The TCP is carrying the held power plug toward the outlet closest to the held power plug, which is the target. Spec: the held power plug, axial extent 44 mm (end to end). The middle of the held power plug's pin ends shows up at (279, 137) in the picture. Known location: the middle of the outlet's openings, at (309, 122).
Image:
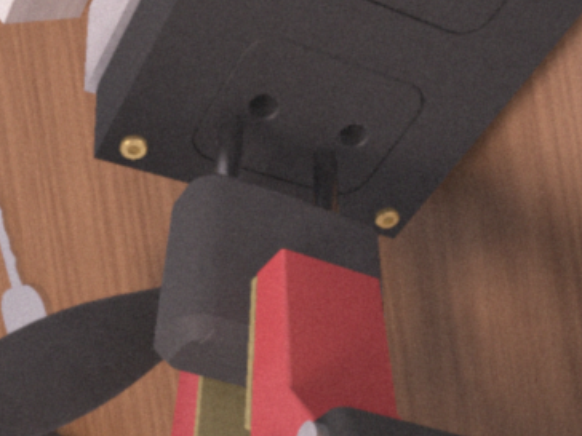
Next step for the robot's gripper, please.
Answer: Tilt the held power plug's tail end 10° right and 6° toward the camera, pivoting on its leading end. Shift the held power plug 5.9 mm right. Then push it straight in.

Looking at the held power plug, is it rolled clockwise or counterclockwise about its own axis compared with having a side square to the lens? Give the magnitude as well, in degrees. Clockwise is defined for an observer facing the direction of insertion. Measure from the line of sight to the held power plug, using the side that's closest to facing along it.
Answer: 28° clockwise

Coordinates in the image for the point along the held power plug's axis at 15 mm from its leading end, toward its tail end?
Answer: (277, 206)

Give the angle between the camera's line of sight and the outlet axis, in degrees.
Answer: 42

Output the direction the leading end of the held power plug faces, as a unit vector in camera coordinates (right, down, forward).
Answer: [0.01, -0.71, 0.71]

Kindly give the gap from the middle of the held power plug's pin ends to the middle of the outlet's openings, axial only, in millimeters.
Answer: 2.6

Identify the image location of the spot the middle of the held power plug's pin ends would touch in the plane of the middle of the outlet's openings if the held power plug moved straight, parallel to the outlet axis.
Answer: (277, 127)

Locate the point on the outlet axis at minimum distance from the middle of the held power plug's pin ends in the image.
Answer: (311, 131)
